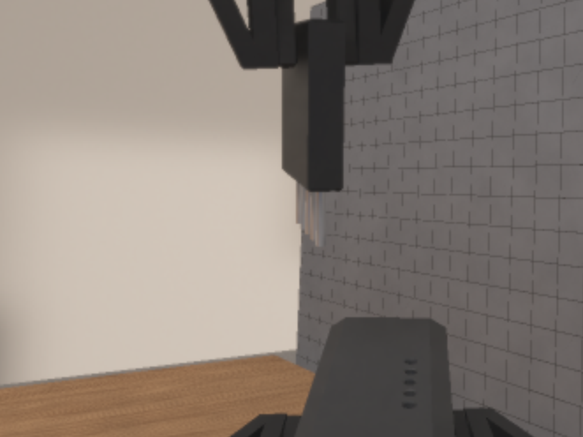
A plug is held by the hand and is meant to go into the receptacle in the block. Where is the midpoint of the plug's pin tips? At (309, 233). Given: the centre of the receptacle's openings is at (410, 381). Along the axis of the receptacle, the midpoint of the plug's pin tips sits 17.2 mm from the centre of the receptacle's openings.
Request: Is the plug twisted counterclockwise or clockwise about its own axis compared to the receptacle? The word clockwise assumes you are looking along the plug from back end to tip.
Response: Counterclockwise
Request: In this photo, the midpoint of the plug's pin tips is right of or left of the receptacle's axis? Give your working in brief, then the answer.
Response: Tip at (309, 233), receptacle at (410, 381)
Gap along the axis ≈ 17.2 mm
Pushed straight in, it lands at (313, 382)
Its miss has a component of 96.7 px left
Scale that way ≈ 8.96 px/mm
Offset = 96.7 / 8.96 = 10.8 mm
Answer: Left
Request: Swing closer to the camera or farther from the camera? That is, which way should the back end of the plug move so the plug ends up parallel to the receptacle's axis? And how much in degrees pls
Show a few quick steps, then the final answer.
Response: If it were straight, the plug would be seen about 75° from end-on
It's seen about 76° from end-on
Its back end leans 76 - 75 = 1° farther from the camera, so its tip points closer to the camera
Answer: 1° closer
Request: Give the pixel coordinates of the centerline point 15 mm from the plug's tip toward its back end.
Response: (310, 92)
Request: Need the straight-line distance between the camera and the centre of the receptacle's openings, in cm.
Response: 8.0 cm
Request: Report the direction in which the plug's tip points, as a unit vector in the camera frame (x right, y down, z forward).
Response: [-0.03, 0.99, 0.15]
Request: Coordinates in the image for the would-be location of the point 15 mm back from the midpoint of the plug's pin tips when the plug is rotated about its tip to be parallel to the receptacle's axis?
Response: (305, 93)
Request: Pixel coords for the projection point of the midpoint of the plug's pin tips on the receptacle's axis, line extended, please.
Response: (410, 232)
